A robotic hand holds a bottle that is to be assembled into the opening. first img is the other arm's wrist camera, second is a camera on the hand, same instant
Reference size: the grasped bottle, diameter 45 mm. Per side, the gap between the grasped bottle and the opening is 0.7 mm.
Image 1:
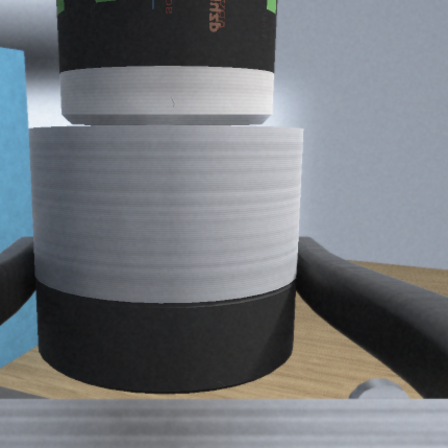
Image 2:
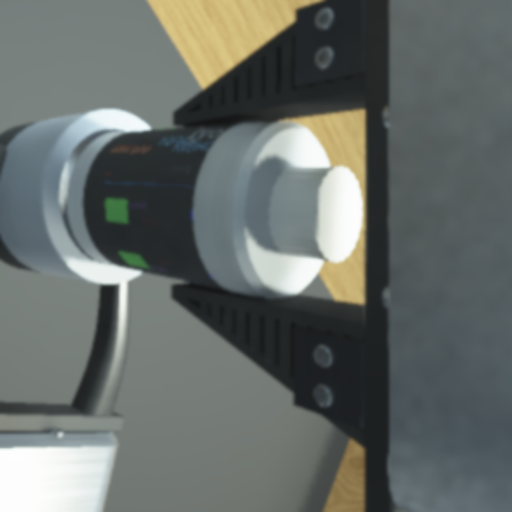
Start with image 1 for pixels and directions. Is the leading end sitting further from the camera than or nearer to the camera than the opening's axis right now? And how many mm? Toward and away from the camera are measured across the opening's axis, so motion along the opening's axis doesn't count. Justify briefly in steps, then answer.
Image 1: leading end at (166, 124), opening at (165, 129)
Image 2: leading end at (118, 198), opening at (116, 196)
Let g be the gap along the axis, d the offset away from image 1's camera, and s the offset to the right in image 1
s ≈ 0.2 mm
In image 1 it looks 1.2 mm out along the axis: 1.0 g - 0.03 d = 1.2
In image 2 it looks 0.7 mm across the axis (down is positive): -0.96 d + 0.29 s = 0.7
Solving: g = 1.2 mm, d = -0.7 mm
=> 0.7 mm nearer
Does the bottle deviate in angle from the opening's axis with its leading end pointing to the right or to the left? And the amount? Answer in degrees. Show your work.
Leading end at (166, 124)
20 mm back along its center line: (166, 25)
If it were straight, that would be at (166, 26)
The difference has a component of 0.1 px to the left
At about 4.75 px/mm, that's 0.1 / 4.75 = 0.0 mm
Its rear end leans asin(0.0 / 20) = 0° that way
=> 0°
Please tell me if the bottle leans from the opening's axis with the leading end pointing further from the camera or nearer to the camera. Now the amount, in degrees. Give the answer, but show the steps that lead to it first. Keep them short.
Leading end at (166, 124)
20 mm back along its center line: (166, 25)
If it were straight, that would be at (166, 26)
The difference has a component of 1.0 px nearer to the camera
At about 1.0 px/mm, that's 1.0 / 1.0 = 1.0 mm
Its rear end leans asin(1.0 / 20) = 3° that way, so its leading end points further from the camera
=> 3° further
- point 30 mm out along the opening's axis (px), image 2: (181, 196)
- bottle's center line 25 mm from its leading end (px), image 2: (171, 202)
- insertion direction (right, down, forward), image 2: [-0.71, 0.01, 0.71]
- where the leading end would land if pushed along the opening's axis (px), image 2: (116, 198)
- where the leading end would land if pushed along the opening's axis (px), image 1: (166, 129)
